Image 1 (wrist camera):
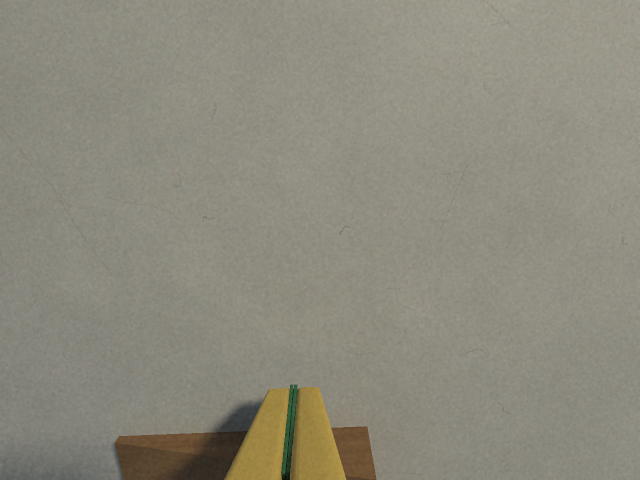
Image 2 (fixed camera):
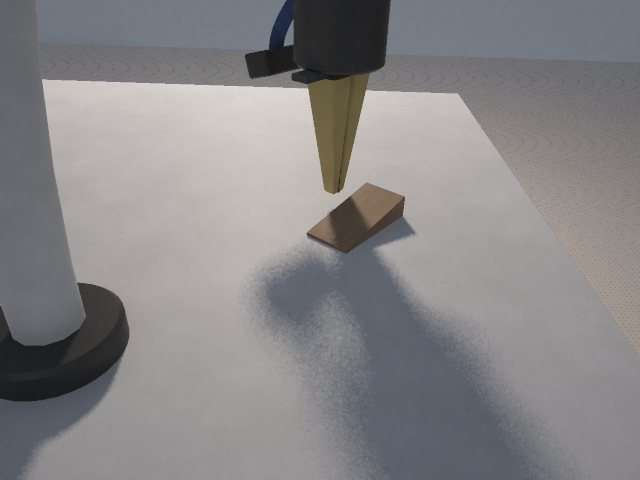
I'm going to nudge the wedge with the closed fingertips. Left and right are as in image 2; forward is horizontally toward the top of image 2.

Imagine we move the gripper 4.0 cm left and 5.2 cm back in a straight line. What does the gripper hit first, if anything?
Nothing
